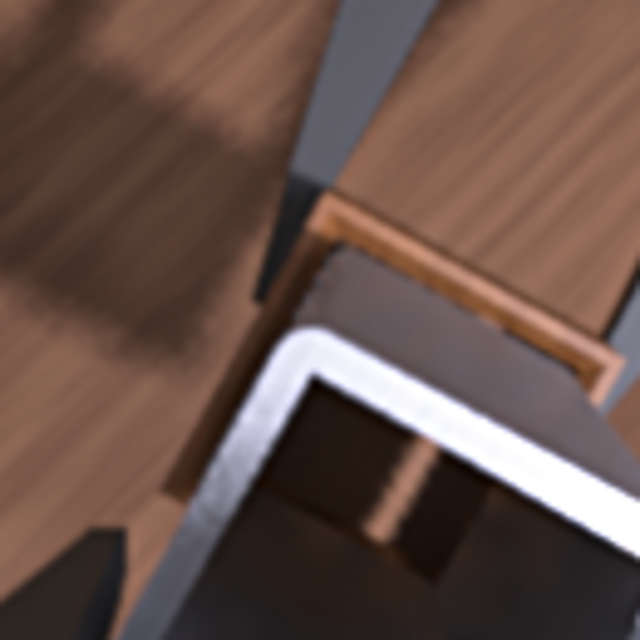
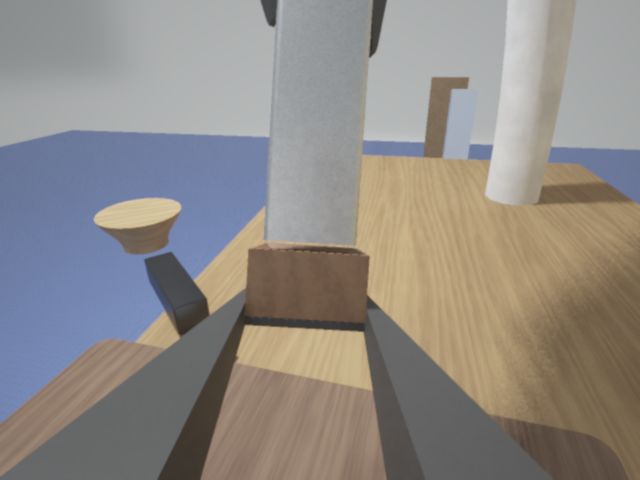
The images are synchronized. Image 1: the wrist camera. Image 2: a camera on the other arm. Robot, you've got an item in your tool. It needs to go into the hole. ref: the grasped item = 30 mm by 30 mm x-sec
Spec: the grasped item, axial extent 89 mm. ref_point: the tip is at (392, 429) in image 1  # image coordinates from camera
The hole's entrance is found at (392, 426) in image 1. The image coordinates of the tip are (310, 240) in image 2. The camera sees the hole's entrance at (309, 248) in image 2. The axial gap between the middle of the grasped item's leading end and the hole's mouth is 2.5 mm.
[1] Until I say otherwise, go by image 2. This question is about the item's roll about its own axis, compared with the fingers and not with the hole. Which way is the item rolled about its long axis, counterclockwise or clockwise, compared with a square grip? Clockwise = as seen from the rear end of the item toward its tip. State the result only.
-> clockwise

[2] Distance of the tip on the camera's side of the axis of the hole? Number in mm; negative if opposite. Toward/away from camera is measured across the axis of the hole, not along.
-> 0.0

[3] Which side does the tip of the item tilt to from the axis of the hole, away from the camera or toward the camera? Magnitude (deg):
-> 0 deg
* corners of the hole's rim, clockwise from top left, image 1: (338, 235), (582, 372), (445, 614), (201, 479)
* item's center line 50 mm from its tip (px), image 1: (391, 522)
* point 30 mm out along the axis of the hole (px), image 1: (391, 474)
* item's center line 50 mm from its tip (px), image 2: (319, 98)
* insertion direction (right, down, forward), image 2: [-0.06, 1.00, 0.04]
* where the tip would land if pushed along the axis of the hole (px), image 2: (309, 248)
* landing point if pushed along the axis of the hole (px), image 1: (392, 426)
